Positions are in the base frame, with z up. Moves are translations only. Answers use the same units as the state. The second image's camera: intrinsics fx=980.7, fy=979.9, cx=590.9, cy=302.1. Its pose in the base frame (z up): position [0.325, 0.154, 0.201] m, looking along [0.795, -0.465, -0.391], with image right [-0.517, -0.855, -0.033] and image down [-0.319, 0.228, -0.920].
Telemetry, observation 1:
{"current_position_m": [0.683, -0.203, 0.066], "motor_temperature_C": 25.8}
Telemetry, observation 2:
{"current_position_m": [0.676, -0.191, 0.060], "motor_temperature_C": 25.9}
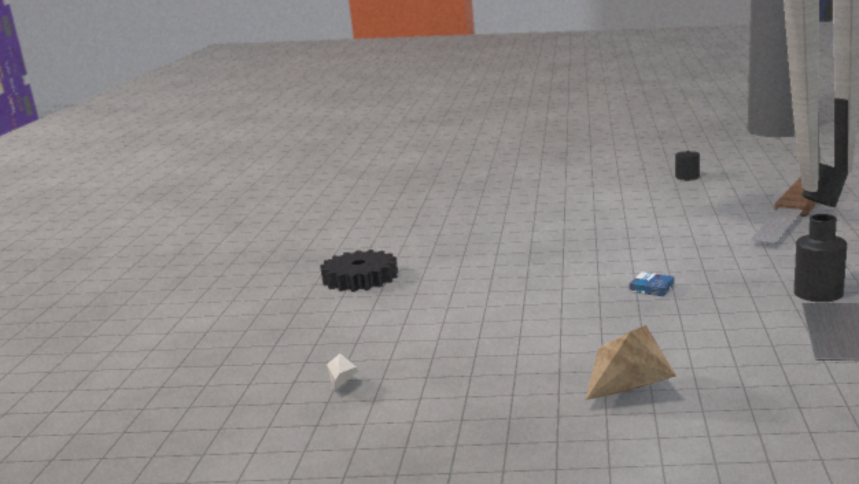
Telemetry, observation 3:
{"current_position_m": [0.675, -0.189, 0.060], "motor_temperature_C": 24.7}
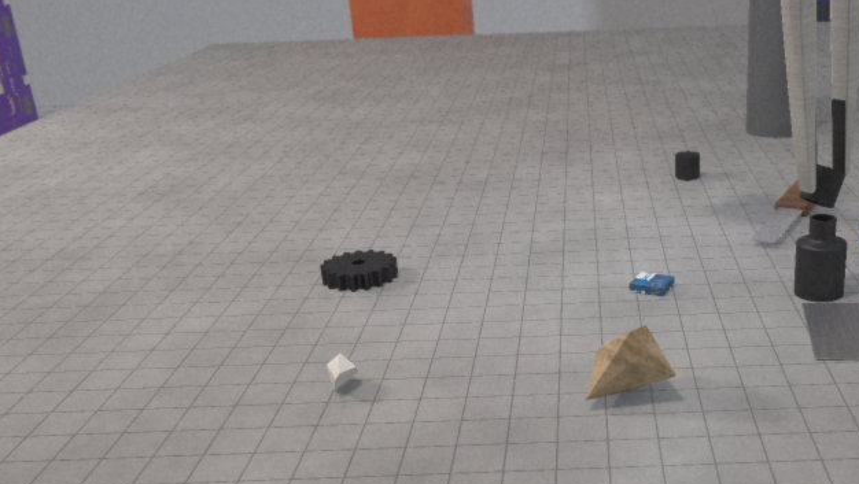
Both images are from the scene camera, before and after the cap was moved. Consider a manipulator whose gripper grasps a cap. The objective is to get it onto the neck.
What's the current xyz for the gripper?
[0.675, -0.189, 0.060]
